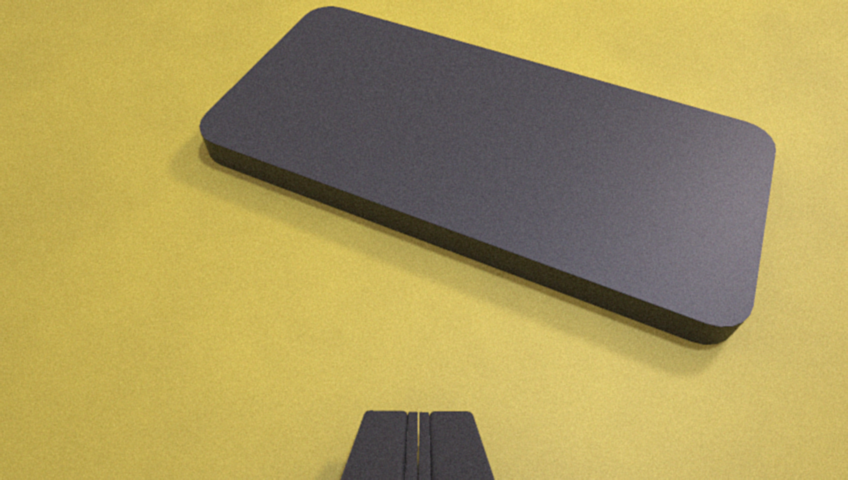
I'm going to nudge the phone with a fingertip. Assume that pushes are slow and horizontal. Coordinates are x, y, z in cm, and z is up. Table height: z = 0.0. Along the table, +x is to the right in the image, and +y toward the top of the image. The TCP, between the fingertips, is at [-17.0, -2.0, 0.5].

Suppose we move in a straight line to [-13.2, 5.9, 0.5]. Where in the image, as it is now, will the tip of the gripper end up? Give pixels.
[547, 169]

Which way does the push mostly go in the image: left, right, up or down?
up

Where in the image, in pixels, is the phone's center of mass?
[483, 143]

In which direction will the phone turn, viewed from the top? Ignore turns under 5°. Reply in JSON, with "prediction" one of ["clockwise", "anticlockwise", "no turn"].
{"prediction": "anticlockwise"}
